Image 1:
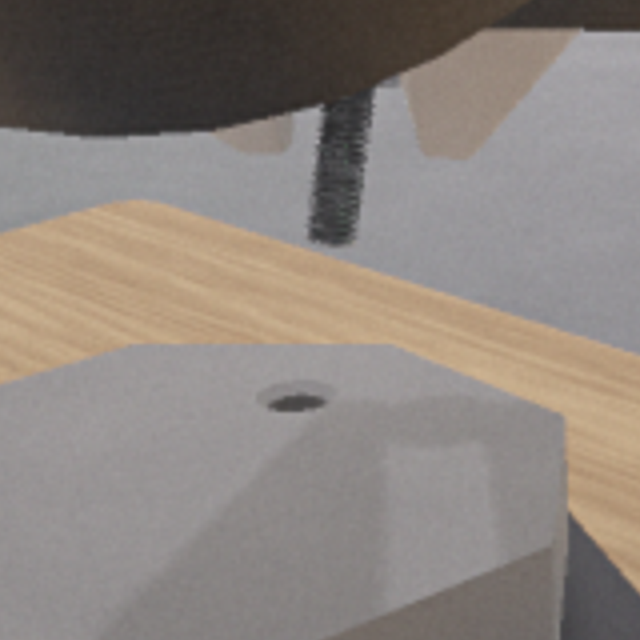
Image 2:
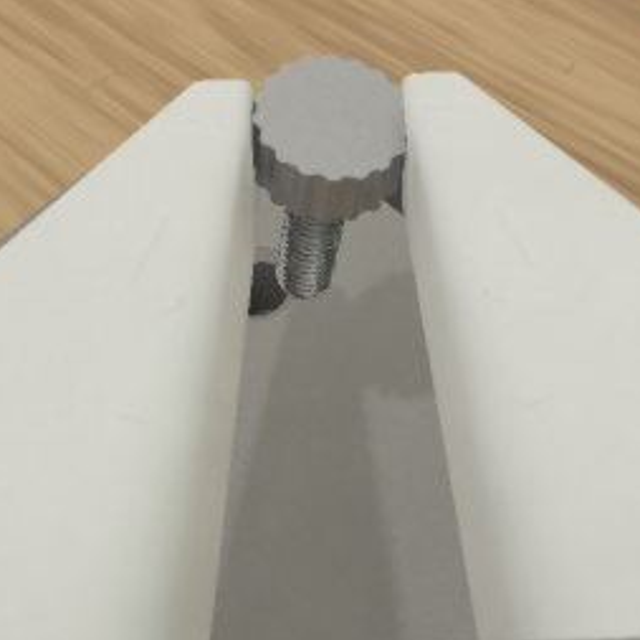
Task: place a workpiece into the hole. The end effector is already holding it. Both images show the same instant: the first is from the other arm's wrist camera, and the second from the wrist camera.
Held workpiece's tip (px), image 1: (329, 239)
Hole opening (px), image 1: (296, 395)
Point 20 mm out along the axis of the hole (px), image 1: (284, 236)
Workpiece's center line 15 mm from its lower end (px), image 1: (347, 104)
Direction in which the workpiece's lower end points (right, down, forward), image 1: [-0.13, 0.90, 0.41]
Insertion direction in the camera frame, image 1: [0.05, 0.90, 0.43]
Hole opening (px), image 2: (258, 282)
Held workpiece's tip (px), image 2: (304, 274)
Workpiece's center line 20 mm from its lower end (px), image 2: (327, 145)
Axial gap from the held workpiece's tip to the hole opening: 24 mm
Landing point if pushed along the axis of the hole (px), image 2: (320, 387)
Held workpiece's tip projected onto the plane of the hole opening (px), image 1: (342, 441)
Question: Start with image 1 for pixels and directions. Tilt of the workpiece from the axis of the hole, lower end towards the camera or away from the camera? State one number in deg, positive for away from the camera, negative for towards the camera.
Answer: -1
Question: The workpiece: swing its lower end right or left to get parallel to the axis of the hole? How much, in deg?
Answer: Right, 11 degrees
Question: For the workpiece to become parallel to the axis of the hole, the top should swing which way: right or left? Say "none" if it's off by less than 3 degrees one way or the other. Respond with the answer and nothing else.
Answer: Left
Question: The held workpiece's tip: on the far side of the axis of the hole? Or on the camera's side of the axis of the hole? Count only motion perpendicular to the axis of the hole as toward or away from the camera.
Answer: Camera's side
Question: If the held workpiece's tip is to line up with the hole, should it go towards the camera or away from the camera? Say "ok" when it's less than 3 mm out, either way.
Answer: Away
